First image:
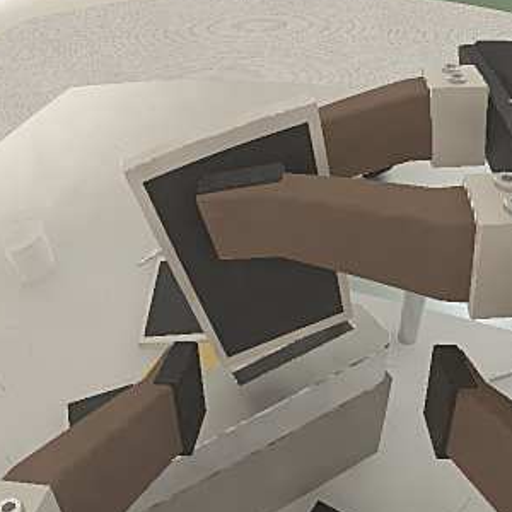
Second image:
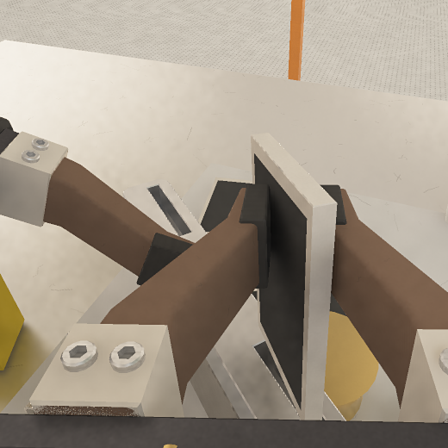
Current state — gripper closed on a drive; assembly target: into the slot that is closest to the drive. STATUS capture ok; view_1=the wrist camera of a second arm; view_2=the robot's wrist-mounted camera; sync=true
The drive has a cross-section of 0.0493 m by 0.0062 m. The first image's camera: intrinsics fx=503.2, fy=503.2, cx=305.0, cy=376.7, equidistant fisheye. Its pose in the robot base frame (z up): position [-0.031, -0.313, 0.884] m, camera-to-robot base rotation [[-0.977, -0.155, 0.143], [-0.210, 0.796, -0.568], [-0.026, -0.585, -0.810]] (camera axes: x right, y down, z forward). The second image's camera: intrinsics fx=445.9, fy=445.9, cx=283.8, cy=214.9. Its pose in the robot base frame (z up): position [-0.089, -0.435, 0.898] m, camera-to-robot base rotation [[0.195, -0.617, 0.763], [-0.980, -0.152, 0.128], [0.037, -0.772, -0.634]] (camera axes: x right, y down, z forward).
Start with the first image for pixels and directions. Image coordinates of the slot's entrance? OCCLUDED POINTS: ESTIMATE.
[294, 349]

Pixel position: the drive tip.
[286, 337]

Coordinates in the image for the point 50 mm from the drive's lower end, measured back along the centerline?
[250, 229]

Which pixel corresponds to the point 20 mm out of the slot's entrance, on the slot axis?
[292, 312]

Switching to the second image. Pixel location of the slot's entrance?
[293, 390]

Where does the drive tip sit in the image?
[286, 368]

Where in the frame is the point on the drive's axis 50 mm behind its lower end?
[286, 260]

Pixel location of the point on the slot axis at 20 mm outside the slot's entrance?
[296, 360]

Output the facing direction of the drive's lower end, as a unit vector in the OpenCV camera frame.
[0.00, 0.86, 0.51]

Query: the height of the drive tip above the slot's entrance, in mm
10.7 mm

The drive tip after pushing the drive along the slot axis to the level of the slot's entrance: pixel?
[285, 383]

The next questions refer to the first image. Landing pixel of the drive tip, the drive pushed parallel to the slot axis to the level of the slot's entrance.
[287, 355]

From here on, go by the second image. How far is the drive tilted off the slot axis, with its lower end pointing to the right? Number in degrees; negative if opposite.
2.8

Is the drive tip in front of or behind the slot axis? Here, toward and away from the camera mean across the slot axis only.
Behind

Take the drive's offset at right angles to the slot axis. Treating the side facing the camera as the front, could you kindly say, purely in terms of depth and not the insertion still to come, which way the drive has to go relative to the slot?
Toward the front

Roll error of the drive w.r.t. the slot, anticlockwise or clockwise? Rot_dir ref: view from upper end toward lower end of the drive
Clockwise

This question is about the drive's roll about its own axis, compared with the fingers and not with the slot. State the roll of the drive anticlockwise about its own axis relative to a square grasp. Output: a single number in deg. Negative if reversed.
21.9

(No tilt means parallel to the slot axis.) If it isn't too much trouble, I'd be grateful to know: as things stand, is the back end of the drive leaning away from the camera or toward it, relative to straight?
Away
